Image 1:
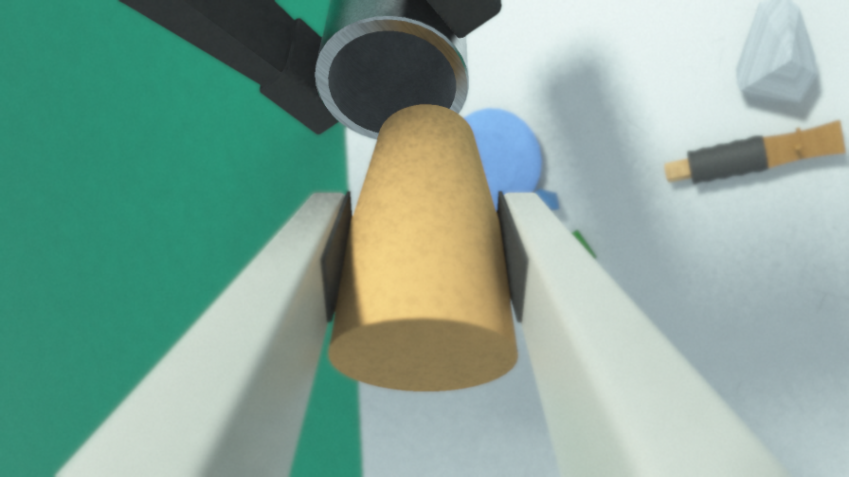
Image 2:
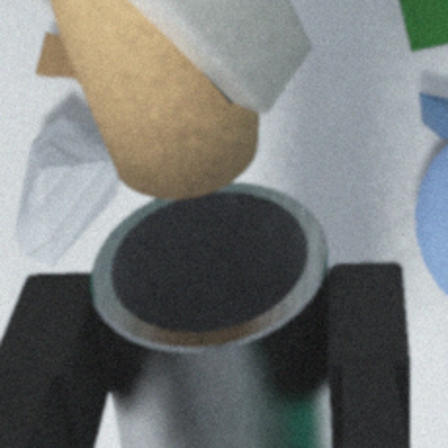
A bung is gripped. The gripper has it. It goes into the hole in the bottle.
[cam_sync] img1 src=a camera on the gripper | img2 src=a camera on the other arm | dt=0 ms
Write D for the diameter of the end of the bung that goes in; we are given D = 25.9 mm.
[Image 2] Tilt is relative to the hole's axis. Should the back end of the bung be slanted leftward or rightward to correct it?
It should be slanted rightward.

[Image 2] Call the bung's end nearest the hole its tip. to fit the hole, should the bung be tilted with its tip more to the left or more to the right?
left

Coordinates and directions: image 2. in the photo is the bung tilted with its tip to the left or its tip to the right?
right

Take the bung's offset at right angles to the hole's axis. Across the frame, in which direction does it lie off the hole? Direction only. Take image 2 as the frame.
left

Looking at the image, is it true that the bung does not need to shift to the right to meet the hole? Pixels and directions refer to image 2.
No

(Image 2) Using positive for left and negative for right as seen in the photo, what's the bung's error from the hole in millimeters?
+1.5 mm

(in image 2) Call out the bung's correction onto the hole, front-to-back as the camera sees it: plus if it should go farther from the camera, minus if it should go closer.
-8.1 mm
